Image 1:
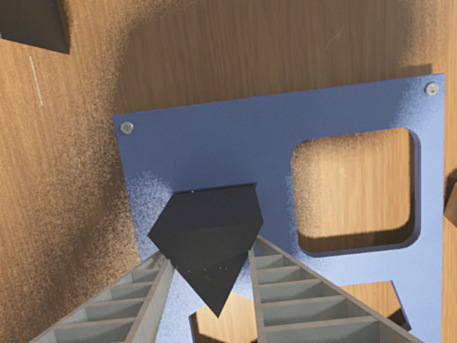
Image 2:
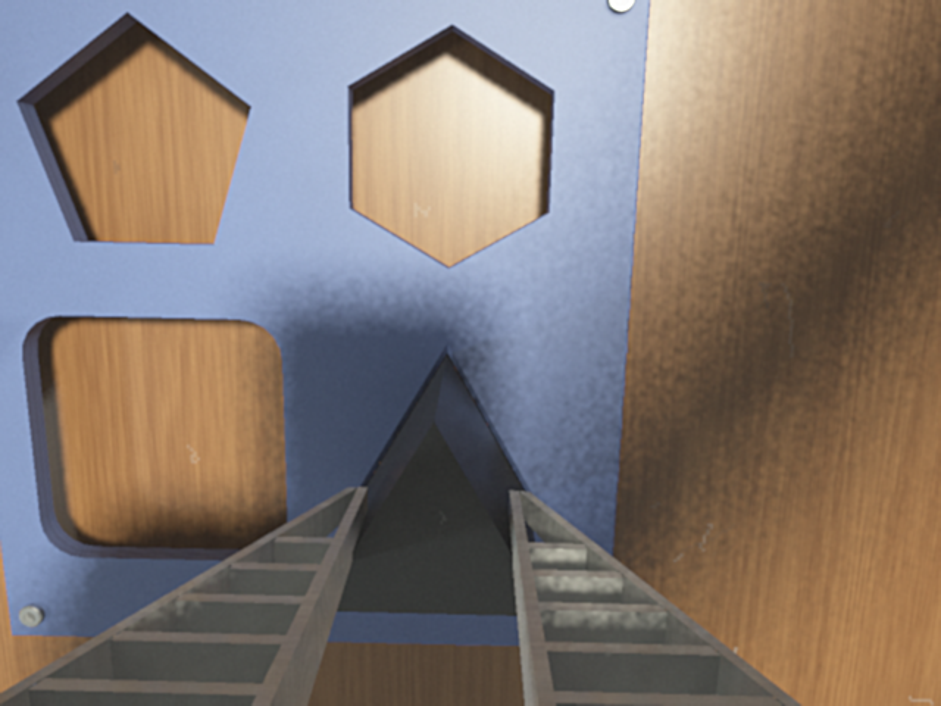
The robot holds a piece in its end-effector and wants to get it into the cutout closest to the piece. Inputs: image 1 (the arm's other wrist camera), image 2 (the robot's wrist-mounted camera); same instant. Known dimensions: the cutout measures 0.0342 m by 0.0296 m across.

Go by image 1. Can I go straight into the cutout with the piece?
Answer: Yes. It's lined up and straight, so slide it straight in.
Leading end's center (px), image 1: (216, 212)
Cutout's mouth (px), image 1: (216, 212)
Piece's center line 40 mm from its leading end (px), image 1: (210, 256)
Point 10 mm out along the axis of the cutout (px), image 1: (214, 220)
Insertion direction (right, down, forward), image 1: [0.01, -0.22, 0.97]
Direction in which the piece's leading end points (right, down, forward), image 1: [0.01, -0.21, 0.98]
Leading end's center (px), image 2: (445, 449)
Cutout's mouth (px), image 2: (445, 449)
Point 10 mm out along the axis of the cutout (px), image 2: (443, 466)
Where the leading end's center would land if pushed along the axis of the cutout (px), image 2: (445, 449)
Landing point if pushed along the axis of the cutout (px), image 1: (216, 212)
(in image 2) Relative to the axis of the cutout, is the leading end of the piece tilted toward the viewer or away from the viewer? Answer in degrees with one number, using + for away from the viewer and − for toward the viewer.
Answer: -0.6
